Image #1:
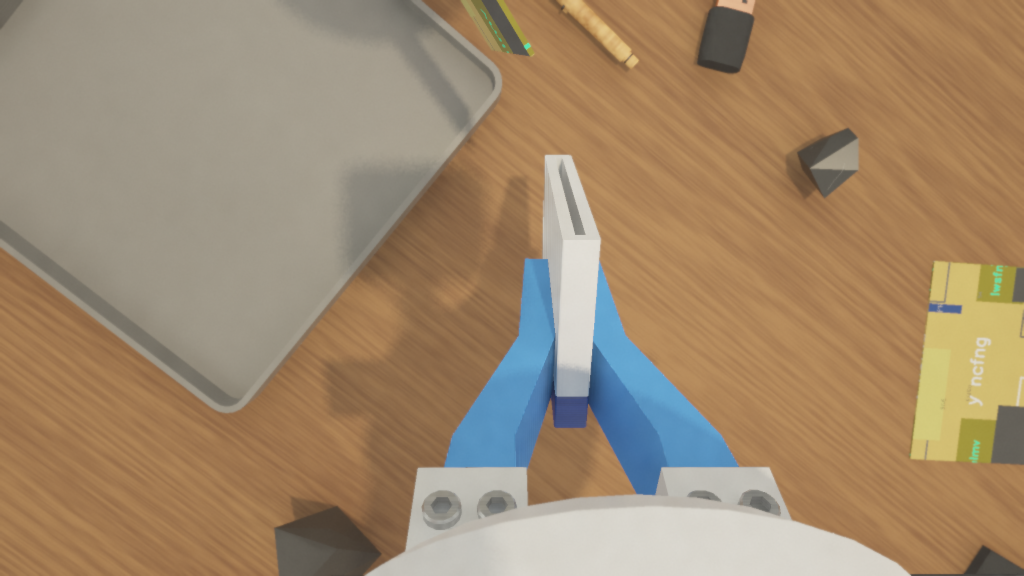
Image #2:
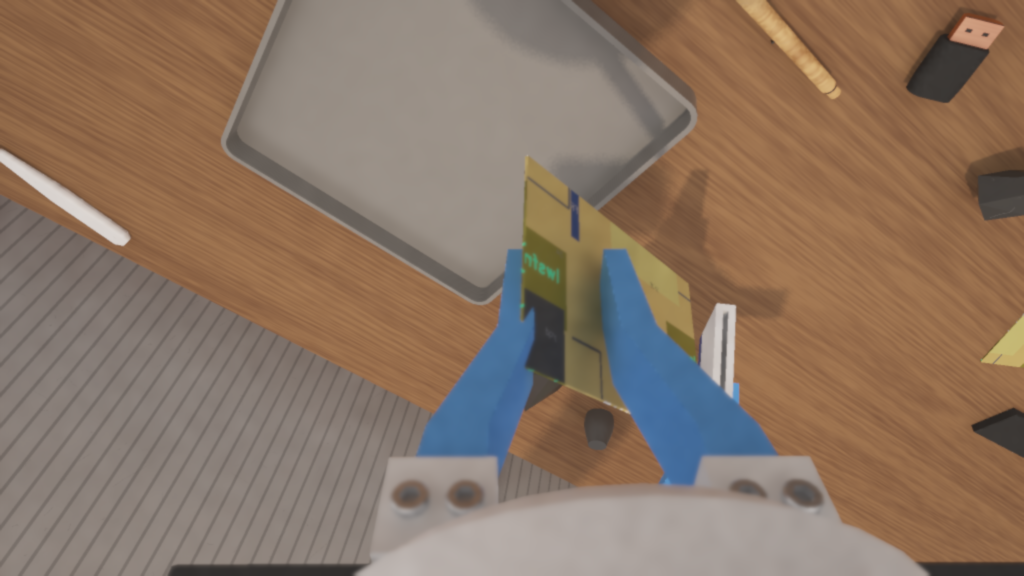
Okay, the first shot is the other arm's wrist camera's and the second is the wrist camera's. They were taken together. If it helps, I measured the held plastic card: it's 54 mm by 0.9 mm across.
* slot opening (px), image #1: (567, 189)
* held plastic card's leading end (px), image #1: (509, 52)
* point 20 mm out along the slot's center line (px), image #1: (572, 98)
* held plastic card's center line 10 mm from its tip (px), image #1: (481, 6)
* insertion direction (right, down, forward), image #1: [-0.01, 0.89, 0.45]
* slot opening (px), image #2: (722, 382)
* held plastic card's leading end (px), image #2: (695, 359)
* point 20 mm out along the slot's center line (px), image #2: (733, 367)
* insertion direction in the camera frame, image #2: [0.13, 0.38, 0.92]
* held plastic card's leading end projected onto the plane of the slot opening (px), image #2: (684, 381)
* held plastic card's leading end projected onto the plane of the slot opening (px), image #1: (508, 191)

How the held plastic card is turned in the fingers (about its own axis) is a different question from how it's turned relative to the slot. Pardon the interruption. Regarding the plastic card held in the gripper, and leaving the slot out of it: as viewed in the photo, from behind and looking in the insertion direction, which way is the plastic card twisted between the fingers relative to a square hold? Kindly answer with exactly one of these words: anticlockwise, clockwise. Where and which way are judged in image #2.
clockwise

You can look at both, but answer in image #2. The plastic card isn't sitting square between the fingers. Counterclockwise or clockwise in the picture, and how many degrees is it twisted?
Clockwise, 2.7°

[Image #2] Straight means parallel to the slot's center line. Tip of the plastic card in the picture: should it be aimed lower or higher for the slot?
higher

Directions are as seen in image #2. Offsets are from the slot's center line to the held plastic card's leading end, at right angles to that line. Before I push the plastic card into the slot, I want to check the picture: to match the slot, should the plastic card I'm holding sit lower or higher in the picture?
lower

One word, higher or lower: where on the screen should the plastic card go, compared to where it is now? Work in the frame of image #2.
lower

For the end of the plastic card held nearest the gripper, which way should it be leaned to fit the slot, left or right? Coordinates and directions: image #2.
right

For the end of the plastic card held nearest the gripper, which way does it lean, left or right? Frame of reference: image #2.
left

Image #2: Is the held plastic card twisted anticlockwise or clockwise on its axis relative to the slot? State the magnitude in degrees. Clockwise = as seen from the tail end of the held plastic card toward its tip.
anticlockwise, 9.5°

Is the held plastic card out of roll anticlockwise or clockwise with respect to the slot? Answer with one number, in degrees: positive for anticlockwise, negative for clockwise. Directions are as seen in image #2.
9.5

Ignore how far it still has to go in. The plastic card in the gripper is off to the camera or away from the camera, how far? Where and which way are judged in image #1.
To the camera, 2 mm.

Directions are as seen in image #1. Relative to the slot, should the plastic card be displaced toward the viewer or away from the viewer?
Away from the viewer
